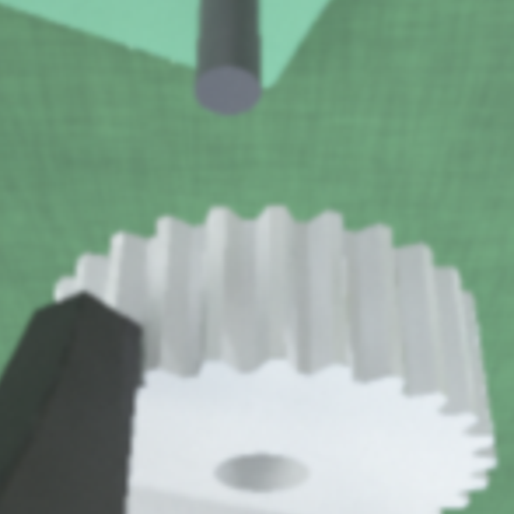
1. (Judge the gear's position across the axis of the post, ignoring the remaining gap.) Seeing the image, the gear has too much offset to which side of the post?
The right

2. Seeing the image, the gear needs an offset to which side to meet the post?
The left

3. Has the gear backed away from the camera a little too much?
No

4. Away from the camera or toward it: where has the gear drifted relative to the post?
Toward it

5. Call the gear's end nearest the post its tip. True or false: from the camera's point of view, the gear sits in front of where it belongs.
True
